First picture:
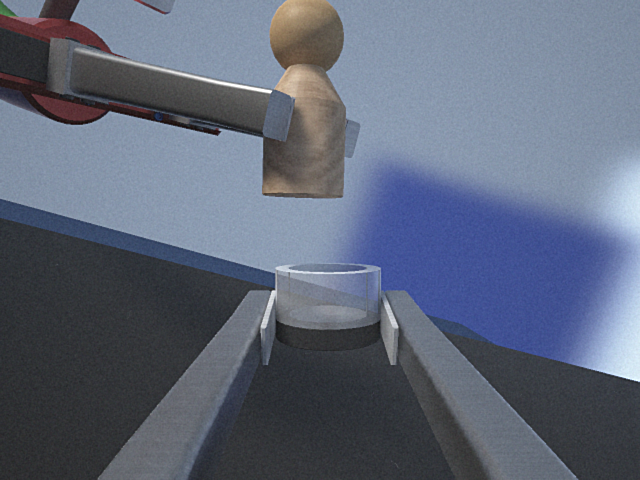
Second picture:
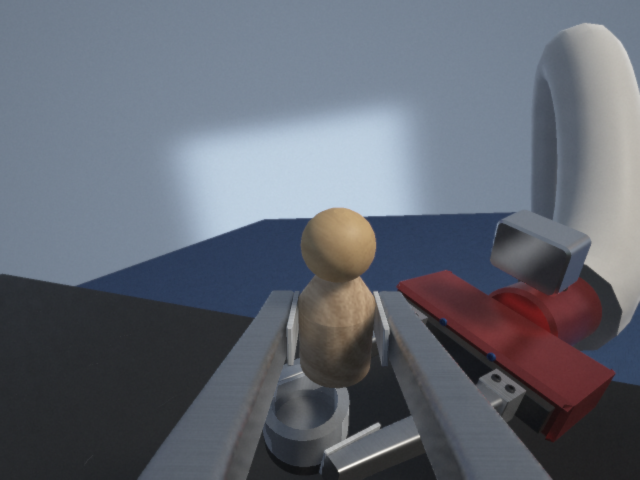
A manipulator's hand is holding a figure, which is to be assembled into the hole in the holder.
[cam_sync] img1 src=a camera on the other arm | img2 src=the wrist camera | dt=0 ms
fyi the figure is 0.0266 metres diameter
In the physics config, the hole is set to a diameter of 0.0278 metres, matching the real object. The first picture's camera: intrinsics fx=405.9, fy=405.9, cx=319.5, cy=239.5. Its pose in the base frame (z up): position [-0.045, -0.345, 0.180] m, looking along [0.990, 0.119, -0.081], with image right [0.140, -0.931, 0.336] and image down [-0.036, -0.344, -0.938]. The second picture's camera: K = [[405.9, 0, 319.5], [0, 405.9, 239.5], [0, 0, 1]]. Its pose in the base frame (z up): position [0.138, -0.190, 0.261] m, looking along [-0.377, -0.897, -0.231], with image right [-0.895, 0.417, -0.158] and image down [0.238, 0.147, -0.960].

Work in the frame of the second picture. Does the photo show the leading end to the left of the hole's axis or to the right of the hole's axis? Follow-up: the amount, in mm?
Right, 12.2 mm
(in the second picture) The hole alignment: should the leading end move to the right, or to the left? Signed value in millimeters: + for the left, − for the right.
12.2
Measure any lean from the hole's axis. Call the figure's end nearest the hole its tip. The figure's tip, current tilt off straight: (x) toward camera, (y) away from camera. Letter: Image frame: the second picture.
x
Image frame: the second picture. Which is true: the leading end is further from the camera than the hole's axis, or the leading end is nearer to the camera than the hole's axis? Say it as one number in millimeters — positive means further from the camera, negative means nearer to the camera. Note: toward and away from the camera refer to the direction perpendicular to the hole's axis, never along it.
-1.9
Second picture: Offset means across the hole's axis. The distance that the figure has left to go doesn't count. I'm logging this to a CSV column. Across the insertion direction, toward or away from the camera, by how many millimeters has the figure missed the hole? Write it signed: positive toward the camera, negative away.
1.9
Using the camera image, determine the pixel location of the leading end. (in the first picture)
(302, 196)
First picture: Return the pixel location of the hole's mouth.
(327, 267)
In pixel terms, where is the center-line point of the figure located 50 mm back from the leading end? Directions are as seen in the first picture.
(306, 39)
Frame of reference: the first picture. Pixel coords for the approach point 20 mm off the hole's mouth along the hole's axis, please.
(328, 211)
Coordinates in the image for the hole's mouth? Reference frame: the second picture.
(304, 398)
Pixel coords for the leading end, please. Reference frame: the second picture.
(335, 360)
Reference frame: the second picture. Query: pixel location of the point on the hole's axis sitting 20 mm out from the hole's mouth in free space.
(303, 365)
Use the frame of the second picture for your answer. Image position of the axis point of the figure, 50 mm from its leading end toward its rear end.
(338, 246)
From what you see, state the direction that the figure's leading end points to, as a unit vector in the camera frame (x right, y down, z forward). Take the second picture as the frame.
[0.00, 0.87, 0.49]
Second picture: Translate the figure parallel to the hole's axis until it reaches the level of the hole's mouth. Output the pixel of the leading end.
(334, 402)
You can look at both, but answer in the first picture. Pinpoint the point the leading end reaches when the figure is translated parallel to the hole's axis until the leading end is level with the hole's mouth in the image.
(303, 270)
